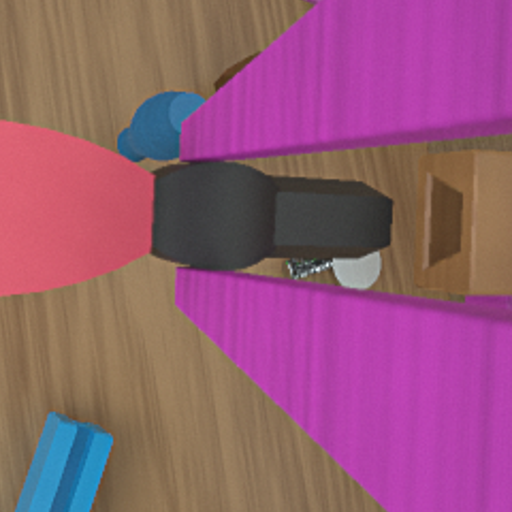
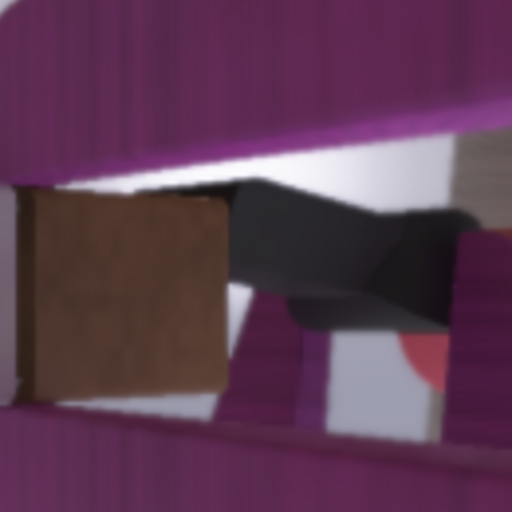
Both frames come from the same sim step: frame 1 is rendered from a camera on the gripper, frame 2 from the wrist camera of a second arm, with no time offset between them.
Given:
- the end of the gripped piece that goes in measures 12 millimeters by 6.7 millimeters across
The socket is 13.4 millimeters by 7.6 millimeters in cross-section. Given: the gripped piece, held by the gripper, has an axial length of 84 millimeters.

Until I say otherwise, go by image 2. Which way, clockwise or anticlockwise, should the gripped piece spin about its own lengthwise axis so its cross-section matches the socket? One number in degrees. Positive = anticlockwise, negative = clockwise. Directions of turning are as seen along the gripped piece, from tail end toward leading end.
1
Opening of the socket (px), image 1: (442, 221)
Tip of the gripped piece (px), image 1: (378, 221)
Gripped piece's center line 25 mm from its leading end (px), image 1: (232, 216)
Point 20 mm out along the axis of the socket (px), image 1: (318, 217)
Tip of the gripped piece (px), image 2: (183, 220)
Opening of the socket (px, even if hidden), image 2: (123, 297)
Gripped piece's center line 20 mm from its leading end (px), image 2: (330, 258)
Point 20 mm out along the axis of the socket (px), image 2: (282, 298)
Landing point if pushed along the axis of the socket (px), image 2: (126, 217)
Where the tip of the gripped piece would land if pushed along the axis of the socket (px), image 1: (418, 223)
